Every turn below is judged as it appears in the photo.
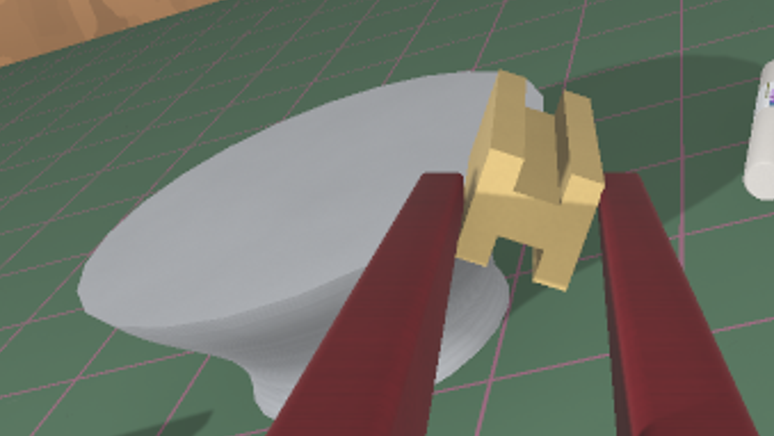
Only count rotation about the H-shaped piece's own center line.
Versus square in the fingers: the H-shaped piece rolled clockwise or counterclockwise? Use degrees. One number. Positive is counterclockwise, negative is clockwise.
-19

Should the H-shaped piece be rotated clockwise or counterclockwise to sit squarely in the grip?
Counterclockwise
